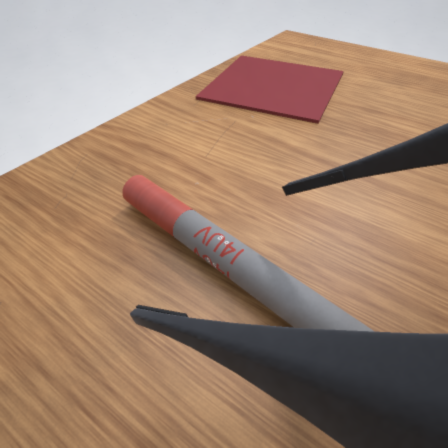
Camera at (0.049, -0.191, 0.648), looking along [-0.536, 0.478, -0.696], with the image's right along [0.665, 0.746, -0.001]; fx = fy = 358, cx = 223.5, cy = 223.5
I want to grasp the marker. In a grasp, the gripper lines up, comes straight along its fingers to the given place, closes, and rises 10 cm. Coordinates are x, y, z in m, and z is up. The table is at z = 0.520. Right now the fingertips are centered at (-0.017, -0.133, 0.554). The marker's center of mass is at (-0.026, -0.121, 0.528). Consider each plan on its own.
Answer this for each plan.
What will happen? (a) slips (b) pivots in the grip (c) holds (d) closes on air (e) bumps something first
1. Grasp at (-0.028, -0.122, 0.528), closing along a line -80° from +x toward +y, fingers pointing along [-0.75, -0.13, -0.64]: c
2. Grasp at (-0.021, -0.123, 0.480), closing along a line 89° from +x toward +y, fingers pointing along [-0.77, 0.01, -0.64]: e
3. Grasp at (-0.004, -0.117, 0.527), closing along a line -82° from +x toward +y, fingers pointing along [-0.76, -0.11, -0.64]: c
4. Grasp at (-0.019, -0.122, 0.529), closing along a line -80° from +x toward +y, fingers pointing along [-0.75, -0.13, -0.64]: c
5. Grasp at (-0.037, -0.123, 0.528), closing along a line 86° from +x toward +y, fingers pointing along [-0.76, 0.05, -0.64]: c
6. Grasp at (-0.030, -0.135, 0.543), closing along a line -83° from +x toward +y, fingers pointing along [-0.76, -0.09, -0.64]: d
